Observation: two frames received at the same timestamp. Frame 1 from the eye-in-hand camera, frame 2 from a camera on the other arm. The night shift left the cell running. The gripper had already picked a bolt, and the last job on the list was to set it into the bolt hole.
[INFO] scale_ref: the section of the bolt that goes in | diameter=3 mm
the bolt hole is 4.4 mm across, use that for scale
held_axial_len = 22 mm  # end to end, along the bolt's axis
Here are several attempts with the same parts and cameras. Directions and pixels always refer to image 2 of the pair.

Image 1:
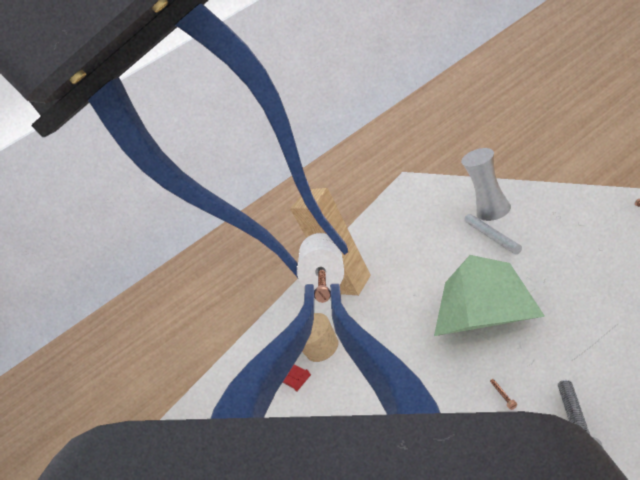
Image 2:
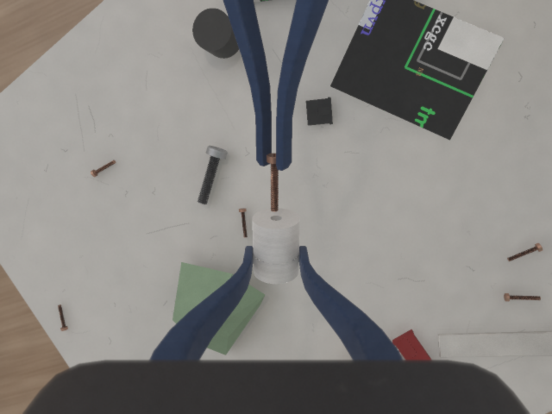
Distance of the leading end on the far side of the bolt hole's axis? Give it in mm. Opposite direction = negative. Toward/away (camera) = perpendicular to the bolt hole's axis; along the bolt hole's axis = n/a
0.0
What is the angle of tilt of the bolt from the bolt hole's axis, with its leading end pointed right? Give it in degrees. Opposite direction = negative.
0
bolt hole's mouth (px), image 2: (276, 218)
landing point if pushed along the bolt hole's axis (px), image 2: (274, 218)

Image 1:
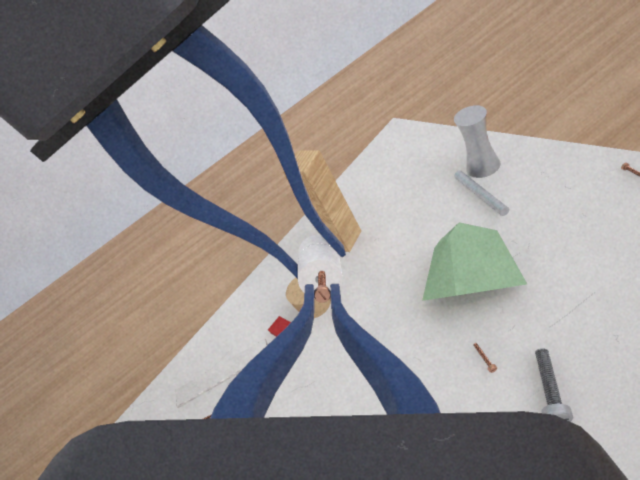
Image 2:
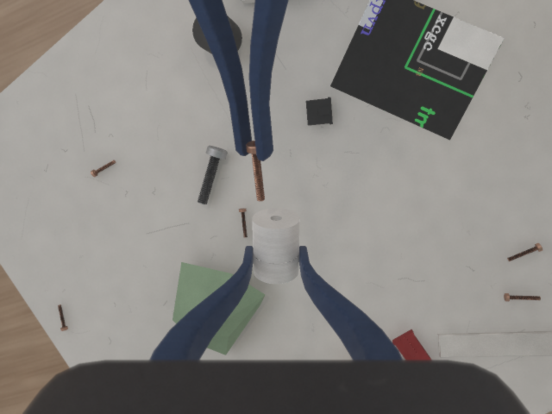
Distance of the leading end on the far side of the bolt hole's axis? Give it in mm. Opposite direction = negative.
-6.8
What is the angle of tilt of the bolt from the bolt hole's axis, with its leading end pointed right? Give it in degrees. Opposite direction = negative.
5
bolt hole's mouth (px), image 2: (276, 218)
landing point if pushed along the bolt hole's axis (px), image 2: (261, 226)

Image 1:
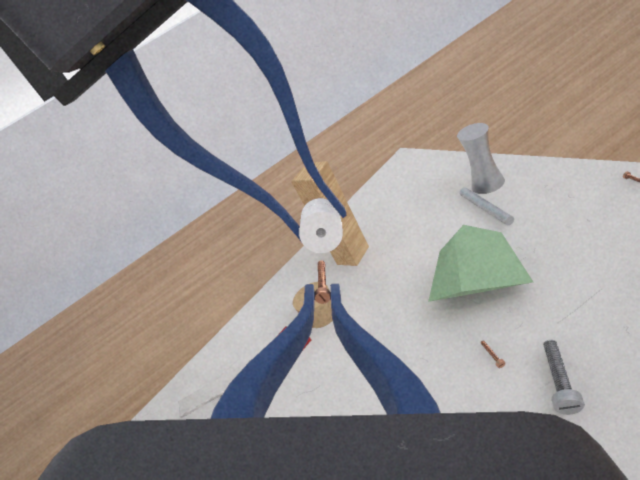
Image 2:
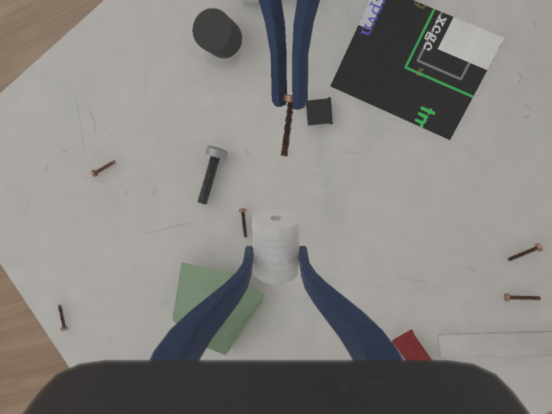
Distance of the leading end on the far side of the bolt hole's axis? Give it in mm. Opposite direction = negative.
3.8
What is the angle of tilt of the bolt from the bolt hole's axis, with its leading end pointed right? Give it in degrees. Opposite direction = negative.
-7
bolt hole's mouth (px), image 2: (276, 218)
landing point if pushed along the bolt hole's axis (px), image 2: (283, 213)
